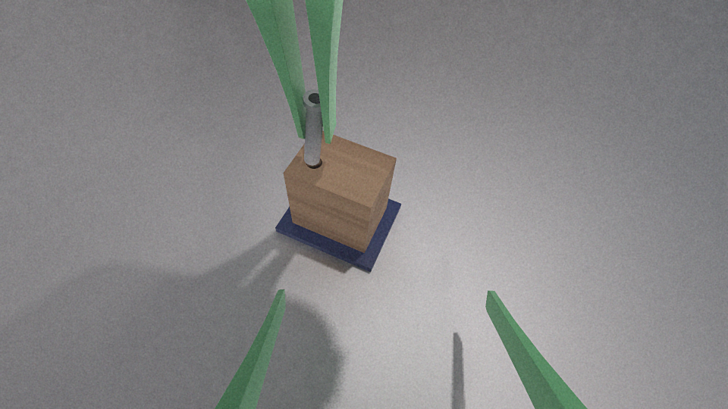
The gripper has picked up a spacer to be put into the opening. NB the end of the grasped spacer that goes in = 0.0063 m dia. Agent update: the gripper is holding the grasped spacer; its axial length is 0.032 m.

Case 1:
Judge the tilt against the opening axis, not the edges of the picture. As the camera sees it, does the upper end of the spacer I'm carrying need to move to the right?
No
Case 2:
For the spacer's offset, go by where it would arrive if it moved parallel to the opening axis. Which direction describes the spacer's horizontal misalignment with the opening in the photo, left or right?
Left
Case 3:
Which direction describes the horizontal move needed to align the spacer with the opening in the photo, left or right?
Right
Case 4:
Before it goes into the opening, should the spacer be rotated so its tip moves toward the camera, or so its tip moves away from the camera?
It should be rotated so its tip moves toward the camera.
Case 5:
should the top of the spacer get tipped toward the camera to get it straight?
no
